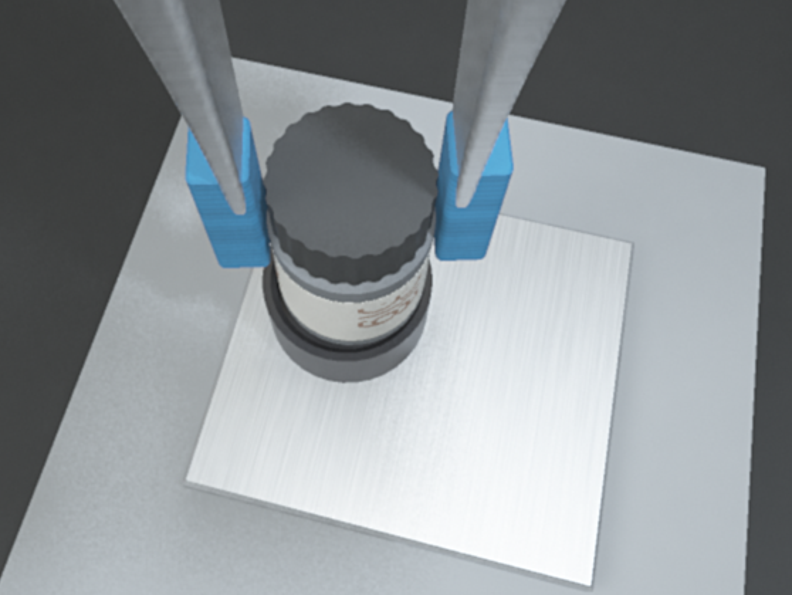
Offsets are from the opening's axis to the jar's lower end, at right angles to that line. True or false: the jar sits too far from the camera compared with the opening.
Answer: False

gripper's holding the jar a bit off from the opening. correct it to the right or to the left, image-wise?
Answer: to the left
